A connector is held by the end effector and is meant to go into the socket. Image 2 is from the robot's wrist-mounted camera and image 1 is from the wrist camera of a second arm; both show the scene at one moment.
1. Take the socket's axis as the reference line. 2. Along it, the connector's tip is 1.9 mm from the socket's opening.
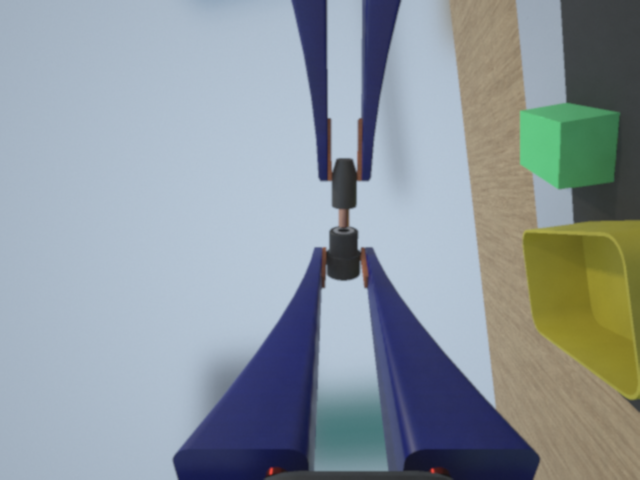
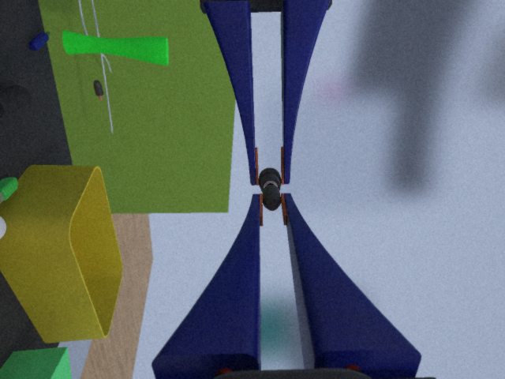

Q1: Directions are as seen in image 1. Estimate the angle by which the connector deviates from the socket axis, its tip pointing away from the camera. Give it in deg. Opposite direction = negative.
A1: -0.1
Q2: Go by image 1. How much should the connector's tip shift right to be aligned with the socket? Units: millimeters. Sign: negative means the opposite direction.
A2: 0
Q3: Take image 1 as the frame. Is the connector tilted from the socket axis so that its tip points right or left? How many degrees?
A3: 0.1° right
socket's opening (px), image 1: (343, 230)
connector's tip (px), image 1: (344, 226)
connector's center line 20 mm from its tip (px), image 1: (344, 188)
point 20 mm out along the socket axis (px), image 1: (344, 191)
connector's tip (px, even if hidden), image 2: (270, 188)
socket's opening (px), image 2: (270, 187)
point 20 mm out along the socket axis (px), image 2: (271, 196)
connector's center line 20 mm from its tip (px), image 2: (271, 197)
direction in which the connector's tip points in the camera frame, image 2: [-0.01, -0.32, 0.95]
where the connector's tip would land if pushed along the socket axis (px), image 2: (270, 187)
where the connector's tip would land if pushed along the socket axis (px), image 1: (343, 230)
